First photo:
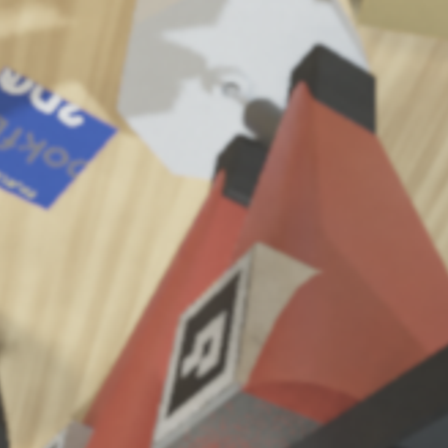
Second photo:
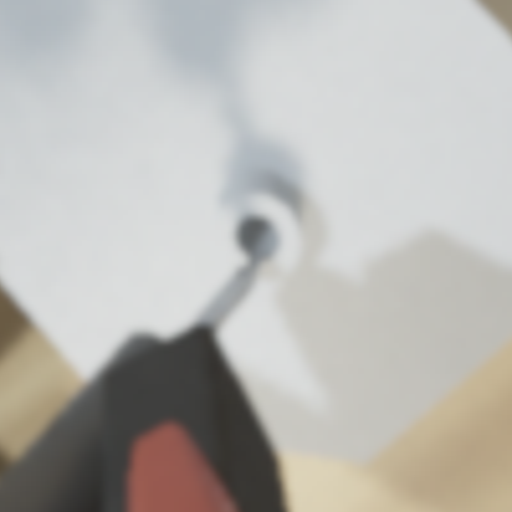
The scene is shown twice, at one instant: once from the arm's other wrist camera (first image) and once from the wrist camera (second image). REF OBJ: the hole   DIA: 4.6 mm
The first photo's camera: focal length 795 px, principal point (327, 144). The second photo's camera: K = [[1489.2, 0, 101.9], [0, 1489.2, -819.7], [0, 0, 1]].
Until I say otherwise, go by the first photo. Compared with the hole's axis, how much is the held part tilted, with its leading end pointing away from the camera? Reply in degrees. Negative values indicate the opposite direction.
12
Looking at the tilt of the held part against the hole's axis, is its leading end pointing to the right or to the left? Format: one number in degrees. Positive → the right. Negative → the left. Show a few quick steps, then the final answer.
Leading end at (225, 86)
20 mm back along its center line: (262, 117)
If it were straight, that would be at (227, 139)
The difference has a component of 35.9 px to the right
At about 4.83 px/mm, that's 35.9 / 4.83 = 7.4 mm
Its tail end leans asin(7.4 / 20) = 22° that way, so its leading end points to the left
Answer: -22
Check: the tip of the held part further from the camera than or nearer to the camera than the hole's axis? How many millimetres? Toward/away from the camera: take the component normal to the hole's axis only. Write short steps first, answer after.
The first photo: leading end at (225, 86), hole at (230, 90)
The second photo: leading end at (261, 258), hole at (257, 238)
Let g be the gap along the axis, d the offset away from the first photo's camera, and s the offset to the right in the first photo
s ≈ -1.2 mm
In the first photo it looks -1.0 mm out along the axis: 0.56 g + 0.83 d = -1.0
In the second photo it looks 1.6 mm out along the axis: 0.57 g - 0.75 d - 0.35 s = 1.6
Solving: g = 0.3 mm, d = -1.4 mm
Answer: nearer, 1.4 mm
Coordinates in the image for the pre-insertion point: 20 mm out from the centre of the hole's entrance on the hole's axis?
(233, 143)
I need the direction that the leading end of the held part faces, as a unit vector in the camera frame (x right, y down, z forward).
[-0.49, -0.39, 0.78]
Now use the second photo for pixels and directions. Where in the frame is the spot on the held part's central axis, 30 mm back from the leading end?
(82, 474)
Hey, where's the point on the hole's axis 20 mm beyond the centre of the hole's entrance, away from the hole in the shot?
(243, 403)
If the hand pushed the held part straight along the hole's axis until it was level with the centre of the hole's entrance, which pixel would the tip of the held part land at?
(261, 257)
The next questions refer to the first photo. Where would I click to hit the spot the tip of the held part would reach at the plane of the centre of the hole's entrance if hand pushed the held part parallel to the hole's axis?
(225, 85)
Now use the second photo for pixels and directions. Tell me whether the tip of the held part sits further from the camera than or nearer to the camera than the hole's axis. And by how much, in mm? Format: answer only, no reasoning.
further, 1.7 mm
